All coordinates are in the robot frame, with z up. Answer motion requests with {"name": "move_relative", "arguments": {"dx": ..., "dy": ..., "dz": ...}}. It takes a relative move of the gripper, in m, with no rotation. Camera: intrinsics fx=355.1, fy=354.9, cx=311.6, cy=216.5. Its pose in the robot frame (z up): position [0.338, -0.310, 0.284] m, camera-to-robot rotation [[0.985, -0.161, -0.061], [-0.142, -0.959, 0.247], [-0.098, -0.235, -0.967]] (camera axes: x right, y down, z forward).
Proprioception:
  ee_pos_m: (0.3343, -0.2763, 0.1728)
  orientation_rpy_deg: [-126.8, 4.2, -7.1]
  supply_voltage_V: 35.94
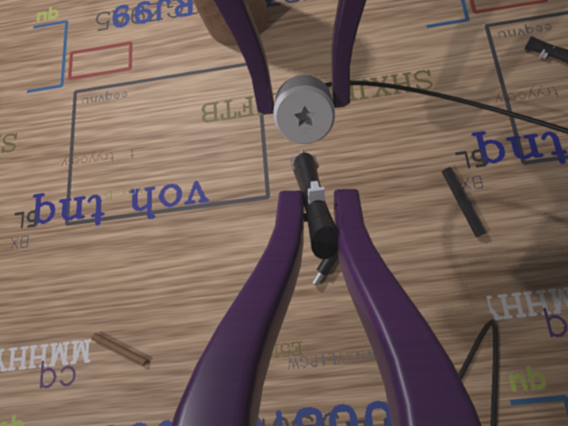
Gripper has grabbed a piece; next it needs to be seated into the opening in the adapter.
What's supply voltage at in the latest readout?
35.94 V
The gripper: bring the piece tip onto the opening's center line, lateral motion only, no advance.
{"name": "move_relative", "arguments": {"dx": 0.0018, "dy": -0.0008, "dz": -0.0010}}
